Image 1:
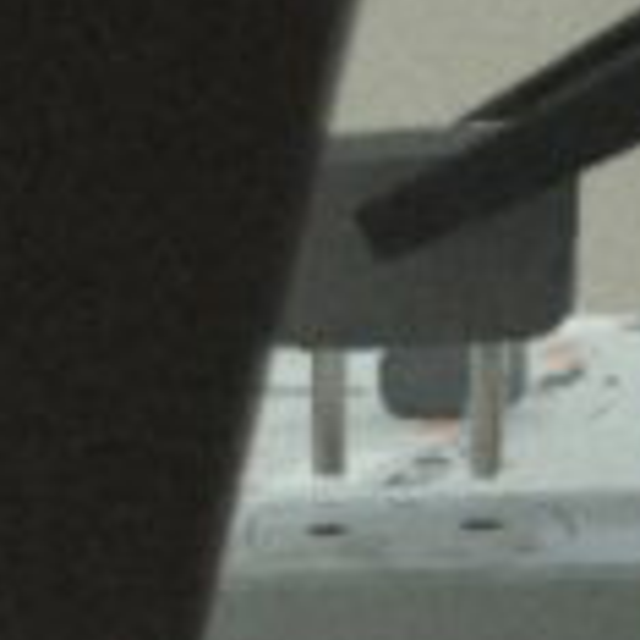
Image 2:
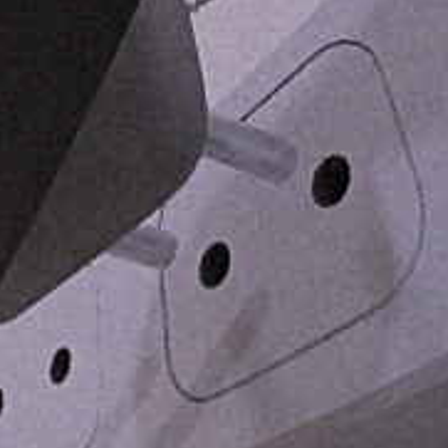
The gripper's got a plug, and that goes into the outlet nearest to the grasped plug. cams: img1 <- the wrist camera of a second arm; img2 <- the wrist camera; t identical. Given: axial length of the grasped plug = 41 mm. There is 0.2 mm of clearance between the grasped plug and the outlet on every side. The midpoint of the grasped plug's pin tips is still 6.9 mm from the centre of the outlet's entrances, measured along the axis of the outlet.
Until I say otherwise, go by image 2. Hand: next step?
It's lined up and straight, so guide it straight in.
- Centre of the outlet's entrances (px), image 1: (405, 527)
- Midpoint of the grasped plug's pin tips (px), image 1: (406, 472)
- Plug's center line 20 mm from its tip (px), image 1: (409, 308)
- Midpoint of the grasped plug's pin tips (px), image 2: (223, 211)
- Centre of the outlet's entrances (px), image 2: (269, 226)
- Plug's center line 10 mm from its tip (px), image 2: (149, 185)
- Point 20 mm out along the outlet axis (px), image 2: (123, 176)
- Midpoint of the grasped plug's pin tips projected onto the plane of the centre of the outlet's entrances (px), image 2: (270, 226)
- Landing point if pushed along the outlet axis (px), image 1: (405, 527)
